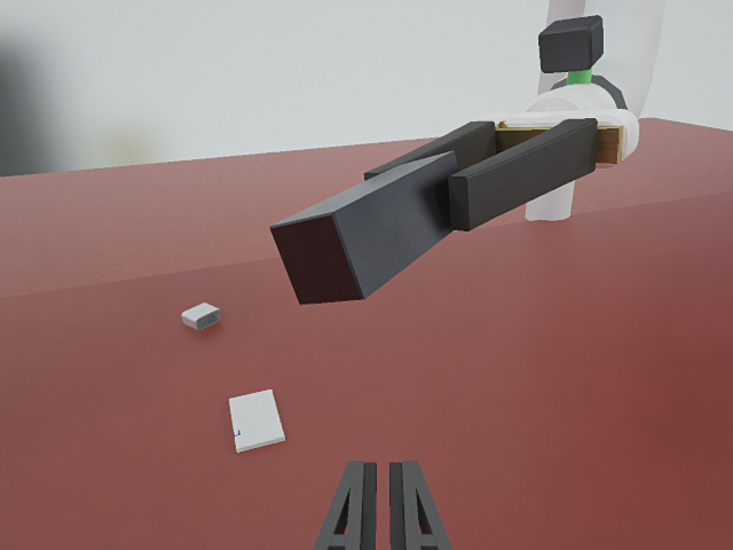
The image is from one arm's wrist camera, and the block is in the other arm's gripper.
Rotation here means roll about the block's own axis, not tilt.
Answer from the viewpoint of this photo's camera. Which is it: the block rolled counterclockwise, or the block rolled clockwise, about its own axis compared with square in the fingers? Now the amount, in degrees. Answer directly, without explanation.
Counterclockwise, 13°
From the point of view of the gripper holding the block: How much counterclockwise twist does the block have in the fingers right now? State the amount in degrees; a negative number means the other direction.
-13
